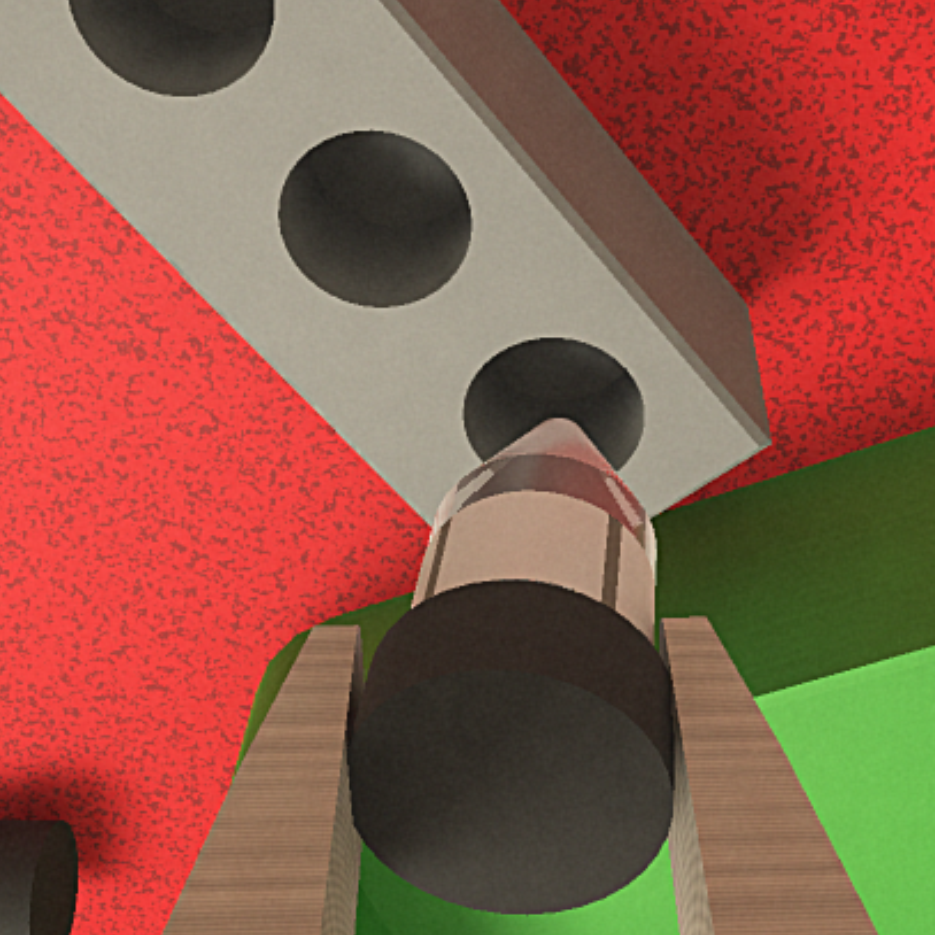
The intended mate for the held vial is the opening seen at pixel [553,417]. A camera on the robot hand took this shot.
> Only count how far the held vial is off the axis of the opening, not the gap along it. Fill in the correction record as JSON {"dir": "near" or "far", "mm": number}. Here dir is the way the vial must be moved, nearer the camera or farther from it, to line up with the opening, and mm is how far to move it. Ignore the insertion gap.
{"dir": "far", "mm": 13.6}

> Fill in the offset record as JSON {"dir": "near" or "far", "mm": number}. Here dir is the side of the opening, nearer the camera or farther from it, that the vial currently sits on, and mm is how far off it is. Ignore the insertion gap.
{"dir": "near", "mm": 13.6}

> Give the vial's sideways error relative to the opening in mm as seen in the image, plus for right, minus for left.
+0.8 mm

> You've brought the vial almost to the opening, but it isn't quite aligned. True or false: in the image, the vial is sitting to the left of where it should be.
False

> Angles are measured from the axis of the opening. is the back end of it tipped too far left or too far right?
left

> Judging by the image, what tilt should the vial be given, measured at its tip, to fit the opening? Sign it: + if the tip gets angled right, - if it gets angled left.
-3°
